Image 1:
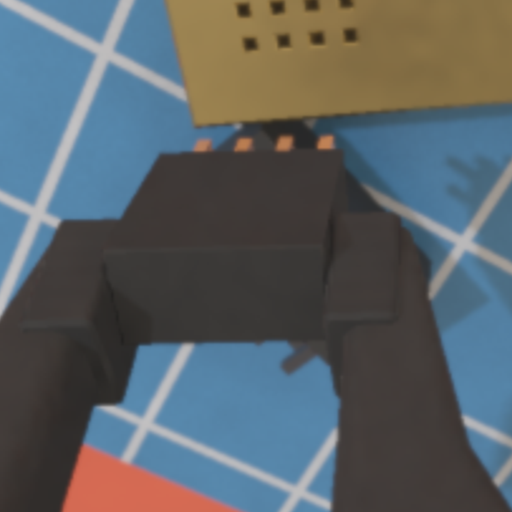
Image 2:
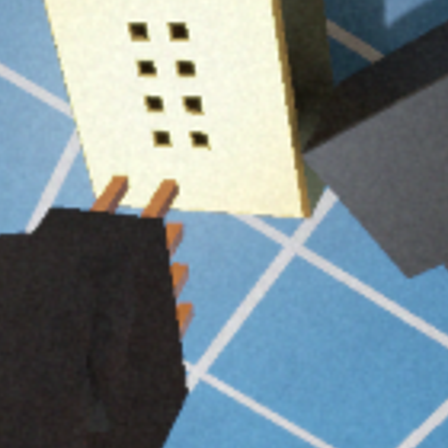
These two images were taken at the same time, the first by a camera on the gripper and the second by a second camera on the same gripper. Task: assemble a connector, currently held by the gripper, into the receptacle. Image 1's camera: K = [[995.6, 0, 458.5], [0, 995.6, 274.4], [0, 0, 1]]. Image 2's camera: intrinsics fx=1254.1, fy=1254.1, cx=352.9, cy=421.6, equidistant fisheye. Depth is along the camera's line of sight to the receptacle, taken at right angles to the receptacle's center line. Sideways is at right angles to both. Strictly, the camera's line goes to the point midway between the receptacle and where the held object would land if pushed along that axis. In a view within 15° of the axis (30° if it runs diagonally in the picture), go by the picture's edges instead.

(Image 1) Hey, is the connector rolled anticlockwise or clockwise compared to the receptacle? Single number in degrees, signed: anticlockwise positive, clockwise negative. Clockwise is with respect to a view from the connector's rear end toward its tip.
-4
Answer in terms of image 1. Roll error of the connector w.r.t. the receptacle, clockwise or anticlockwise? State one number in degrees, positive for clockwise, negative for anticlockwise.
4
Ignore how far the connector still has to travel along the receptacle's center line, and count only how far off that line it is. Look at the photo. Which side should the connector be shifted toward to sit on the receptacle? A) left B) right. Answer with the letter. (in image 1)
A
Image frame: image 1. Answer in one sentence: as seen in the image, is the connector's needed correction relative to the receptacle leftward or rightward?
Its needed correction is leftward.
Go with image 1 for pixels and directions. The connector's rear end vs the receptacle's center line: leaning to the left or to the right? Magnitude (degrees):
Right, 2°
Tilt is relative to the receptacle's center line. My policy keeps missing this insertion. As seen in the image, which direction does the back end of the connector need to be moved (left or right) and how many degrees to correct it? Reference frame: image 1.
Left, 2 degrees
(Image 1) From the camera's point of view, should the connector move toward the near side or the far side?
Toward the near side.
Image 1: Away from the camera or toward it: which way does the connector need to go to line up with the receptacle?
toward
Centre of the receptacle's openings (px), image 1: (296, 24)
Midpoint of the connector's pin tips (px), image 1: (268, 162)
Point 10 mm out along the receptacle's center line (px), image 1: (285, 43)
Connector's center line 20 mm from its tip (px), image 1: (241, 236)
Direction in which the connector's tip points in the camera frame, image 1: [-0.02, -0.50, 0.86]
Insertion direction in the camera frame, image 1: [0.02, -0.49, 0.87]
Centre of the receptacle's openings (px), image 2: (169, 87)
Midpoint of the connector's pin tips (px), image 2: (155, 246)
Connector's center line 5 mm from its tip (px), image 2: (137, 276)
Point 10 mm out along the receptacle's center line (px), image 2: (138, 132)
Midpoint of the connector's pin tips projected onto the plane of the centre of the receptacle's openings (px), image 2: (247, 92)
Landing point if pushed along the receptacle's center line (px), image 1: (304, 88)
